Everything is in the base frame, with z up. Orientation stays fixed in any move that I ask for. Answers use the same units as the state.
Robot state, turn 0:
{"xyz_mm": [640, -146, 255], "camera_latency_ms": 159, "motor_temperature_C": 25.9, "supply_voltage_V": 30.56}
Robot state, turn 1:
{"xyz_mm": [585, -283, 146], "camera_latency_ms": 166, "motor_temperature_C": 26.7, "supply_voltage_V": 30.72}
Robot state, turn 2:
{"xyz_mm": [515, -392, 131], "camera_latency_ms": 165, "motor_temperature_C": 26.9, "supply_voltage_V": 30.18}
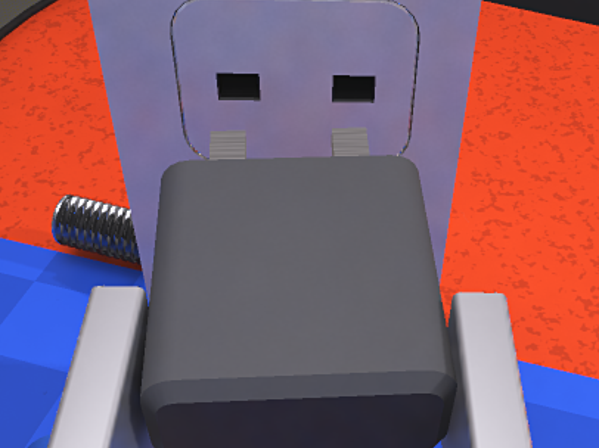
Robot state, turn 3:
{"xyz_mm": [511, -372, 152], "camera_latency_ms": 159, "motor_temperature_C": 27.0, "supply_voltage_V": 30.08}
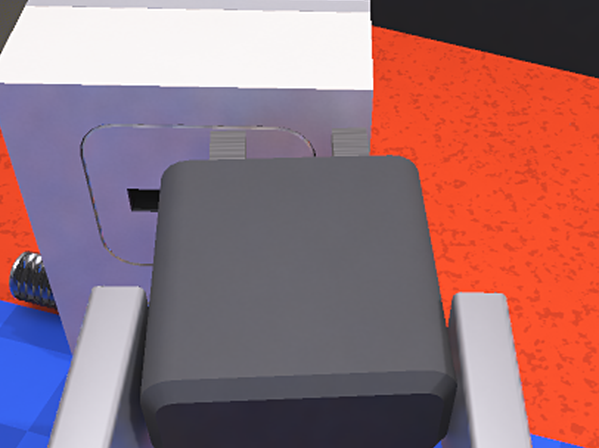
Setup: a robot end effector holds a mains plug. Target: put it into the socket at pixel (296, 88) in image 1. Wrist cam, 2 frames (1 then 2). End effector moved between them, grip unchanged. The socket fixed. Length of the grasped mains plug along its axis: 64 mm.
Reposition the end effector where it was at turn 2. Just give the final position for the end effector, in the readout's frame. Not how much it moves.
[515, -392, 131]

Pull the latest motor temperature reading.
27.0 C
